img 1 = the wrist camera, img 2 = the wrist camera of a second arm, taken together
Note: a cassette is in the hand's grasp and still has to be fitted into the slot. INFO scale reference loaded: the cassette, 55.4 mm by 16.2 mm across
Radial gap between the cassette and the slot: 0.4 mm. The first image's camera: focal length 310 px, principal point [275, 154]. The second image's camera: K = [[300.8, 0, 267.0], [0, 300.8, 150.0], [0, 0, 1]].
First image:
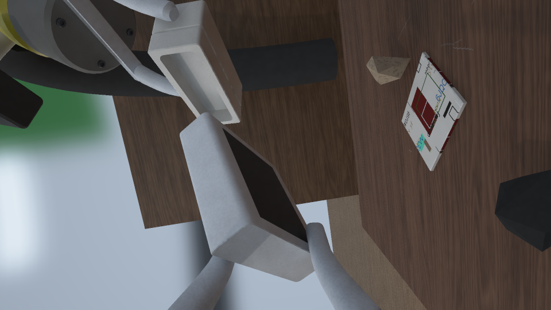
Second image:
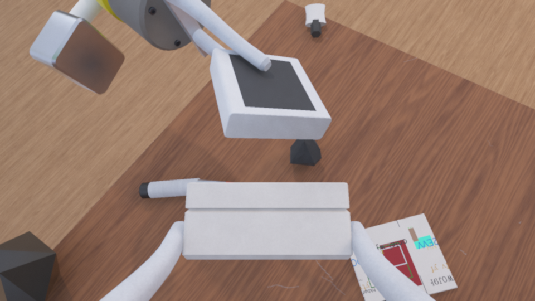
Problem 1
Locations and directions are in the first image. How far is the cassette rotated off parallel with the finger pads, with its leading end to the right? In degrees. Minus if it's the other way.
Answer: -21

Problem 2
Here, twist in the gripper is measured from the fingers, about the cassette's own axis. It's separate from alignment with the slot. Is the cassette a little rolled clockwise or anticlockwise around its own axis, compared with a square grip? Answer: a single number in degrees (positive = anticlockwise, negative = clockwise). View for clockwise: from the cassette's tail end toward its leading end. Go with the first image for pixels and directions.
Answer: 34

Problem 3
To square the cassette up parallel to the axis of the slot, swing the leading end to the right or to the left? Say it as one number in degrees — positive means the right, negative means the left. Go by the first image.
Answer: 16

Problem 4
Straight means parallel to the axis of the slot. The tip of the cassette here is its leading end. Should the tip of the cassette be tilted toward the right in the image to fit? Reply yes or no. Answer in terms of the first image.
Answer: yes

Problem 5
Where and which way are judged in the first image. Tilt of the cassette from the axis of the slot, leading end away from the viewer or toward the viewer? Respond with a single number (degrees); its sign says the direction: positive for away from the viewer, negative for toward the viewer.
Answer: 24

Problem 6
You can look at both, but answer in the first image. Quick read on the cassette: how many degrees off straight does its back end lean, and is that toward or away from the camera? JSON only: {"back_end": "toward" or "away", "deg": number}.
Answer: {"back_end": "toward", "deg": 24}

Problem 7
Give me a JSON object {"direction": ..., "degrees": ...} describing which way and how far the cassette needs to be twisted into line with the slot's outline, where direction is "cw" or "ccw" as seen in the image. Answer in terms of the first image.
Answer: {"direction": "cw", "degrees": 20}

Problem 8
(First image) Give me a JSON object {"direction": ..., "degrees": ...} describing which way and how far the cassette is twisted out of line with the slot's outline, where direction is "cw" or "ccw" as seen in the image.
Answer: {"direction": "ccw", "degrees": 20}
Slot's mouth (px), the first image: [201, 93]
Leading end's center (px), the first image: [233, 153]
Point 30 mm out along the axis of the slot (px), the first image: [195, 145]
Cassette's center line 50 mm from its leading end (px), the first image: [271, 242]
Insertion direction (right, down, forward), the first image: [-0.01, -0.90, 0.44]
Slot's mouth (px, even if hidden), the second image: [267, 187]
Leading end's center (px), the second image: [280, 127]
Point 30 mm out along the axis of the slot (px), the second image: [267, 121]
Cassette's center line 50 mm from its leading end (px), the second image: [257, 71]
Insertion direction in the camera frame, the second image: [0.00, 0.96, -0.27]
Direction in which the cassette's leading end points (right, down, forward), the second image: [0.25, 0.74, -0.63]
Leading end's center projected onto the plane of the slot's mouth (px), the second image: [281, 192]
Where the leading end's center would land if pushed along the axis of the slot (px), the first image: [236, 96]
